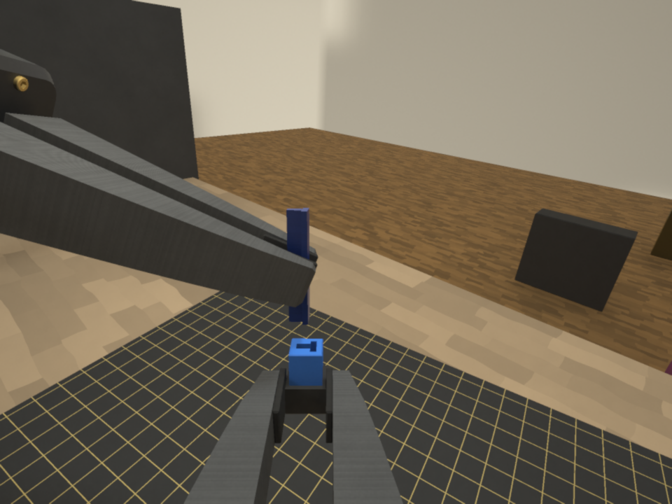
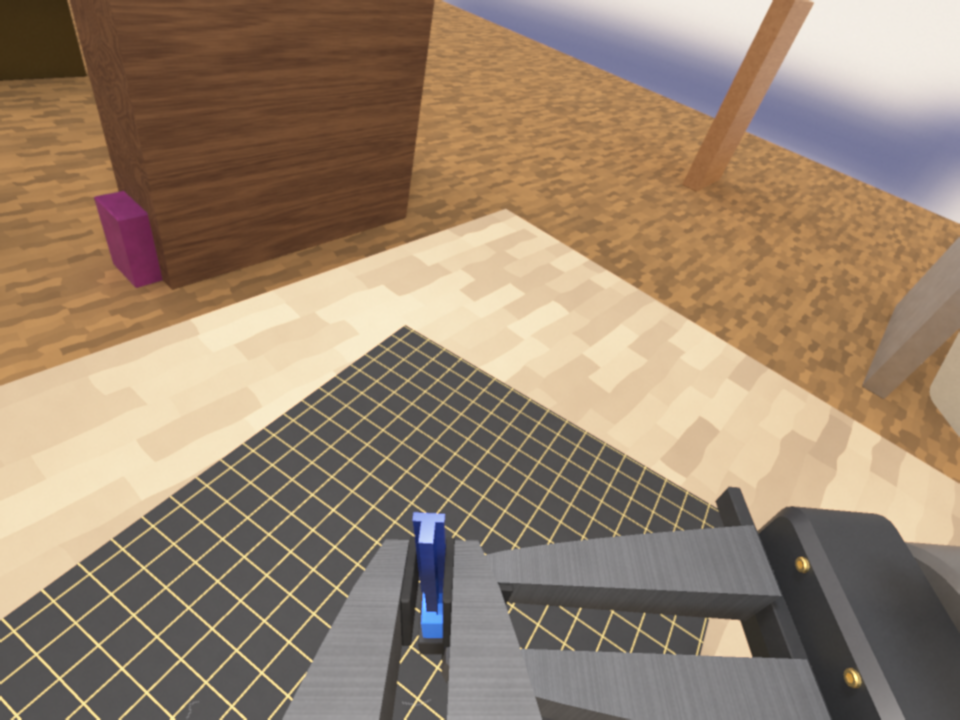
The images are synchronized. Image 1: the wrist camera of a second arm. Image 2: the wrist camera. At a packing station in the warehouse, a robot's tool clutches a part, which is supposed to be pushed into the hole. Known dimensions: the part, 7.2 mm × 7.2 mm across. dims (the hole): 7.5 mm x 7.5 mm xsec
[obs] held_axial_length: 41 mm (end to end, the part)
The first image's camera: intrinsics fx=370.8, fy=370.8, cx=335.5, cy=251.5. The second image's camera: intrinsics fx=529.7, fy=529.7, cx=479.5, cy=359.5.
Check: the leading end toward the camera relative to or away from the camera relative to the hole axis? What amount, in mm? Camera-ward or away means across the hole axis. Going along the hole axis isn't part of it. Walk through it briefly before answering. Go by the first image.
The first image: leading end at (299, 320), hole at (306, 346)
The second image: leading end at (433, 598), hole at (442, 601)
Let g be the gap along the axis, d the offset away from the first image's camera, and s the offset to the right in the first image
s ≈ -2.5 mm
In the first image it looks 9.5 mm out along the axis: 0.86 g + 0.5 d + 0.01 s = 9.5
In the second image it looks -2.7 mm across the axis (right is positive): -1.0 d + 0.02 s = -2.7
Solving: g = 9.5 mm, d = 2.7 mm
Final answer: away, 2.7 mm
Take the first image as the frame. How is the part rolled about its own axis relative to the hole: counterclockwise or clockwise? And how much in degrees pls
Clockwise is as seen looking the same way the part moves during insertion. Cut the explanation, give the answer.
clockwise, 3°
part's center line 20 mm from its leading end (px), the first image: (298, 268)
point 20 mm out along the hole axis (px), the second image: (441, 573)
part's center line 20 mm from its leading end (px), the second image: (430, 568)
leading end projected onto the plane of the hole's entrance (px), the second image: (434, 611)
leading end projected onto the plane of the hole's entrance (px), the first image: (299, 342)
